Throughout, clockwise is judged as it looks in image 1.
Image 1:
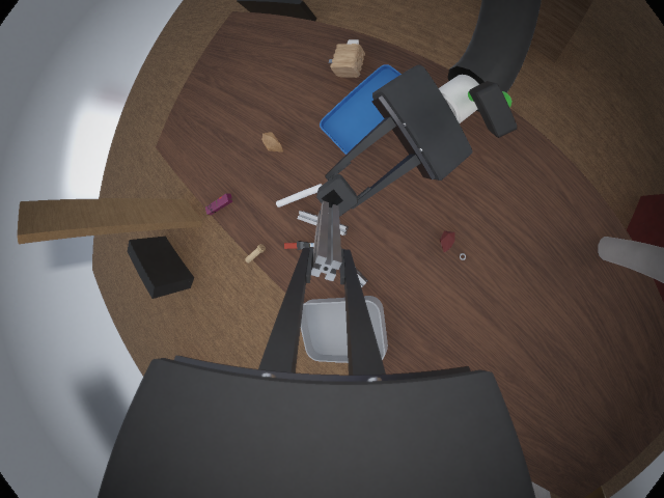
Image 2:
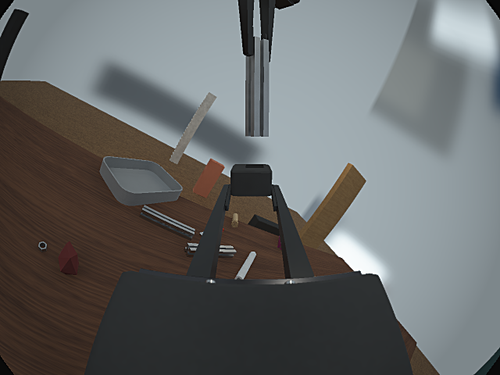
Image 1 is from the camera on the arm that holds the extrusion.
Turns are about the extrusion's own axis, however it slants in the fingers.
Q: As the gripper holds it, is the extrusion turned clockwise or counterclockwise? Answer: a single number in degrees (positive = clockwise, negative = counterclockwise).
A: +18

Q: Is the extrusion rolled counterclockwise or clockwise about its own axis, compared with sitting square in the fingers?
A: clockwise

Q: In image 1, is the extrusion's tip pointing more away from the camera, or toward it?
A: away
